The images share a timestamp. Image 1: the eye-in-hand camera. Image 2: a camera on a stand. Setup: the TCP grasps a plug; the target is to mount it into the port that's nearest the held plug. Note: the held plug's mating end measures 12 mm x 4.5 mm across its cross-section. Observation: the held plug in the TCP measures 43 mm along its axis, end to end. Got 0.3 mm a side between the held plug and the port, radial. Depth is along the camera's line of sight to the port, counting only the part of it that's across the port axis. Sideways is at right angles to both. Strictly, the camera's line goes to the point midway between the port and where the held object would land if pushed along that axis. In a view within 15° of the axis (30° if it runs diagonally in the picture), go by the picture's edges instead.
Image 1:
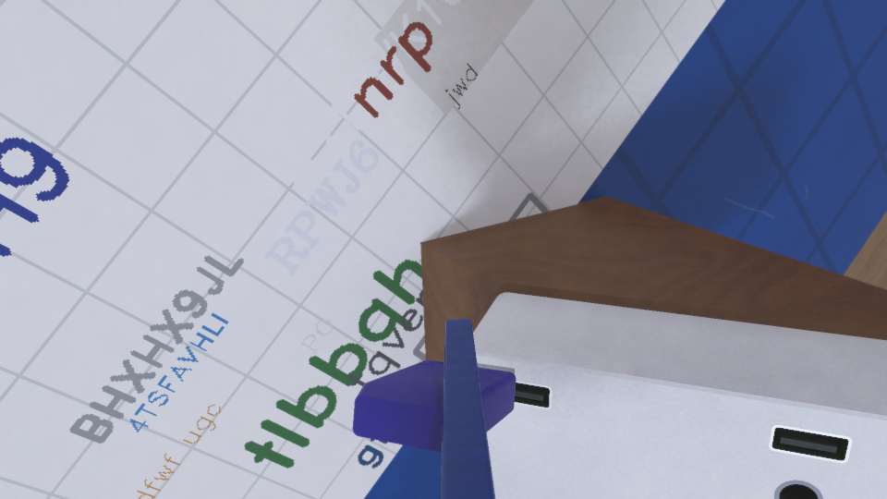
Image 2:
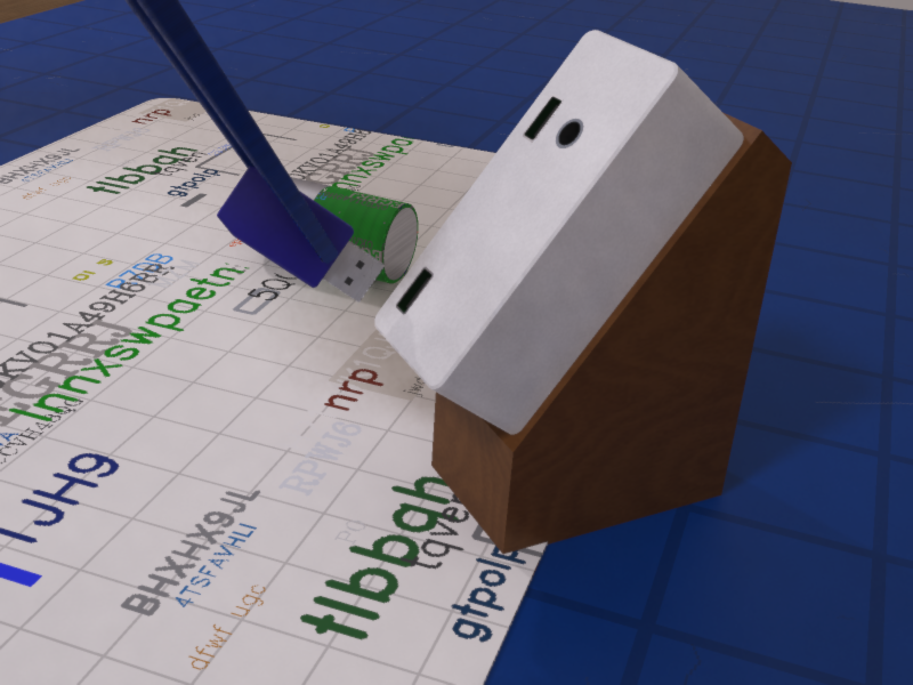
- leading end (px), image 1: (486, 375)
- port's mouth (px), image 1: (520, 393)
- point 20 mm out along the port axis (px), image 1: (495, 449)
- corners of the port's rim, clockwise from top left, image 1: (492, 378), (549, 388), (549, 408), (493, 397)
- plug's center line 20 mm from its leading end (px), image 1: (453, 393)
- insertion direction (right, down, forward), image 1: [0.34, -0.35, 0.87]
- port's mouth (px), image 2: (414, 290)
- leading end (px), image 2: (371, 283)
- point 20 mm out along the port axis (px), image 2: (360, 255)
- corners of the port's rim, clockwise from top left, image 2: (424, 267), (432, 275), (404, 313), (396, 305)
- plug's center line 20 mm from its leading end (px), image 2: (308, 241)
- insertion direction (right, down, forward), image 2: [0.66, 0.41, 0.62]
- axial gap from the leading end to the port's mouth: 7 mm
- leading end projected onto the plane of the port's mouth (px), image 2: (390, 295)
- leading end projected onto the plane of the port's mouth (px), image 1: (495, 357)
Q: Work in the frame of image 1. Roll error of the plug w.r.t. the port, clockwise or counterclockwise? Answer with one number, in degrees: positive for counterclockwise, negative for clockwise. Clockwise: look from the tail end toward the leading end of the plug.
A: 2
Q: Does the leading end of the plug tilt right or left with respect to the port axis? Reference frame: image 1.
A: right
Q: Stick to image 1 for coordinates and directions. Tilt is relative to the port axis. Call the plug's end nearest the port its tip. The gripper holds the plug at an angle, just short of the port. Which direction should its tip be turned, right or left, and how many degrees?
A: Left, 9 degrees
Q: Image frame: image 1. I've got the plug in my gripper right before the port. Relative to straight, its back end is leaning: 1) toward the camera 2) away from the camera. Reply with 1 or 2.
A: 1
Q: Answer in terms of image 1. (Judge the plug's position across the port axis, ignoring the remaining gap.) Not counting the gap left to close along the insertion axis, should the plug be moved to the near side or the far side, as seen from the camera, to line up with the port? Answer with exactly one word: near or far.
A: far
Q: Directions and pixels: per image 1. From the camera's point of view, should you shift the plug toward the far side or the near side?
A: The far side
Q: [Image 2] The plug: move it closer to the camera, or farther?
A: Closer
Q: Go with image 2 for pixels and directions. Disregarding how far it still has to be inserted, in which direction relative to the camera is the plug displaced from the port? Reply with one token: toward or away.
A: away
